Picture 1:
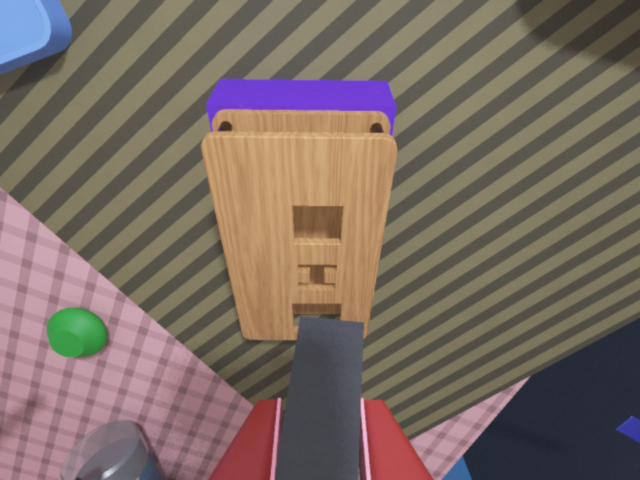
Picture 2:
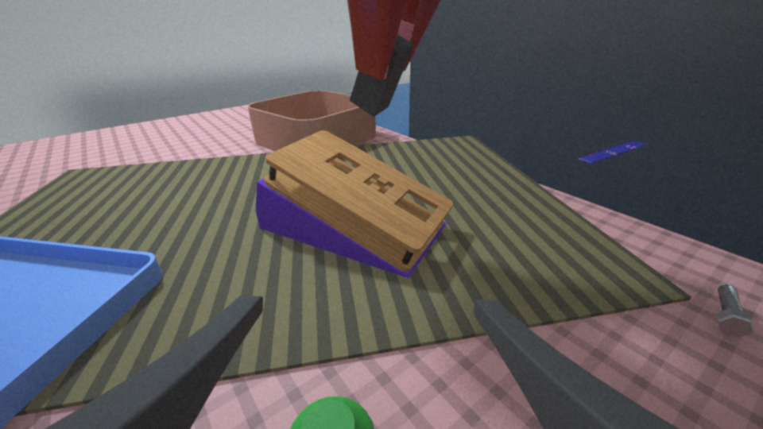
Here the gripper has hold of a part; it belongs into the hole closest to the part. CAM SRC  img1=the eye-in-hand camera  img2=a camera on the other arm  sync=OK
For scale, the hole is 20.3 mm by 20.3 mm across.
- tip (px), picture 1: x=331, y=333
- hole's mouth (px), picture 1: x=317, y=226
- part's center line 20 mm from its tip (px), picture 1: x=325, y=395
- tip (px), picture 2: x=369, y=104
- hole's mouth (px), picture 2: x=343, y=162
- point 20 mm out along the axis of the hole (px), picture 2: x=349, y=139
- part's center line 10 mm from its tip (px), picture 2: x=373, y=91
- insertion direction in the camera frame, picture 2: [-0.27, 0.73, 0.63]
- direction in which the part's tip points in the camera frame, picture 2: [-0.32, 0.61, 0.73]
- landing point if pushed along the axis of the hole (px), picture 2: x=353, y=164
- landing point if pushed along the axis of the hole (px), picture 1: x=329, y=236

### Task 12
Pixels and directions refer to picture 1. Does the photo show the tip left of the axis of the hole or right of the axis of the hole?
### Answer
right

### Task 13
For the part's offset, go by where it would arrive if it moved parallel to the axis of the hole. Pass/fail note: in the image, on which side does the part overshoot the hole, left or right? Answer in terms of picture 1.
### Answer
Right

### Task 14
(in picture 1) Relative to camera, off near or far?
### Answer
Far

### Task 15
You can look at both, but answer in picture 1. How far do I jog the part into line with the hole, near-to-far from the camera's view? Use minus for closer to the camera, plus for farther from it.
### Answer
-5.8 mm

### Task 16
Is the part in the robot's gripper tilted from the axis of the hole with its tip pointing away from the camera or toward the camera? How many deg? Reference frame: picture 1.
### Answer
toward, 7 deg

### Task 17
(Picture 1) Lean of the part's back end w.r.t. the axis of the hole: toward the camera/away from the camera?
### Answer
away

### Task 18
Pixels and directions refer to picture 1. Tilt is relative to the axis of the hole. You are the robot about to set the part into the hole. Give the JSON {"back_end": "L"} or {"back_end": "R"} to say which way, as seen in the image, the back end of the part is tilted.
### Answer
{"back_end": "L"}

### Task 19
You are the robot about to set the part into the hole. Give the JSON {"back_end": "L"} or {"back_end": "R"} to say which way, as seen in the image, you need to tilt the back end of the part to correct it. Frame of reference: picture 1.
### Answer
{"back_end": "R"}

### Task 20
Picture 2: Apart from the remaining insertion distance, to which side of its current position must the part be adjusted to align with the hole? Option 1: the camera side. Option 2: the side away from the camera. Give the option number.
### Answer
1

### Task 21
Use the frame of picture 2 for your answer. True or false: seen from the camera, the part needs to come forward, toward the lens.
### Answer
True
